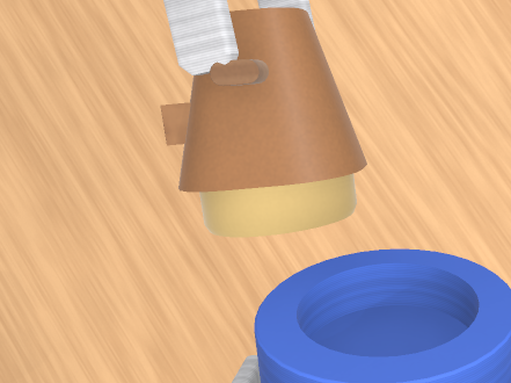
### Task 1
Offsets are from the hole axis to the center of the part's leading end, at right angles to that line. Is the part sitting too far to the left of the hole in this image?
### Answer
Yes
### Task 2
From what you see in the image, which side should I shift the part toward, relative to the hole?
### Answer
The right
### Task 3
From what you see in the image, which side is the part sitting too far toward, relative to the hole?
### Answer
The left
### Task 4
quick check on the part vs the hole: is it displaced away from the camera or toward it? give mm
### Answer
away from the camera, 29.5 mm
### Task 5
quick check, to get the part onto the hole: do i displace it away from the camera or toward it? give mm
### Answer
toward the camera, 29.5 mm
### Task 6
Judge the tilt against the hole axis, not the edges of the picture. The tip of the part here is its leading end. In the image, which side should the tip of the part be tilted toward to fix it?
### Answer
Left
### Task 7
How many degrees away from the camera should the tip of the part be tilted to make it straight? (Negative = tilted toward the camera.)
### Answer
11°
